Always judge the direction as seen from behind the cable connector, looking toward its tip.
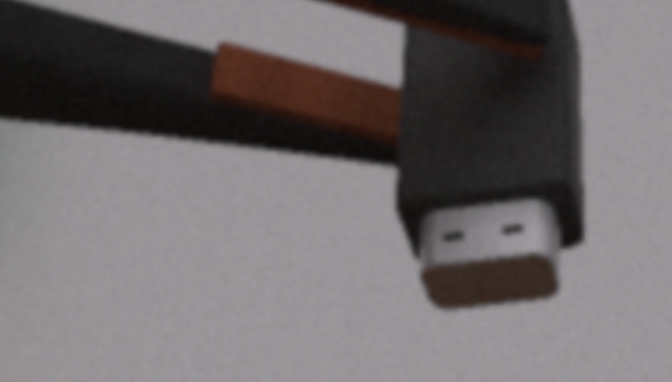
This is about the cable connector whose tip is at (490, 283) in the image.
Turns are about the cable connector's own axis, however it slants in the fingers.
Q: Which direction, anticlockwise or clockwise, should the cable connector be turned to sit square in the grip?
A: Anticlockwise
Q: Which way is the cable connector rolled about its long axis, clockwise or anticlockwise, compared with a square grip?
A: Clockwise
